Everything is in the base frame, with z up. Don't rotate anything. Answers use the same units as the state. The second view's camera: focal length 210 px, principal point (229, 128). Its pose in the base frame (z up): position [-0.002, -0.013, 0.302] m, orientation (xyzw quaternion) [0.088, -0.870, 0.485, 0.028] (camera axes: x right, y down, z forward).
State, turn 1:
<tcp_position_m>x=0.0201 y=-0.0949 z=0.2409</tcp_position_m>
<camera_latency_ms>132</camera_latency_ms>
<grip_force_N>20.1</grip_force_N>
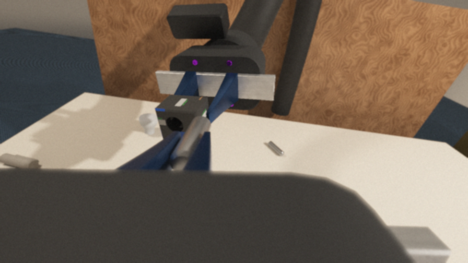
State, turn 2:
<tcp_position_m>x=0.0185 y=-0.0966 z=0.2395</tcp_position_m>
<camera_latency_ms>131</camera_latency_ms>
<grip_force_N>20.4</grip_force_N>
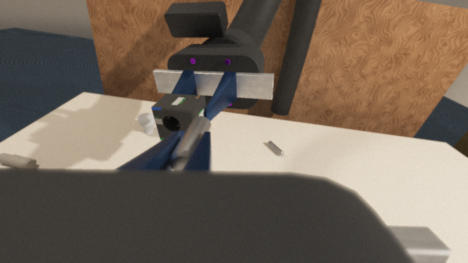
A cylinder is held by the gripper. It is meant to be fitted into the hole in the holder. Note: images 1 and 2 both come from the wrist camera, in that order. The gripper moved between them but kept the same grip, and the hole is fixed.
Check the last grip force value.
20.4 N
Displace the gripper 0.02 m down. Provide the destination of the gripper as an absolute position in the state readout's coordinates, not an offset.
x=0.0185 y=-0.0966 z=0.2195
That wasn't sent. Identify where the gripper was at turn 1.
x=0.0201 y=-0.0949 z=0.2409
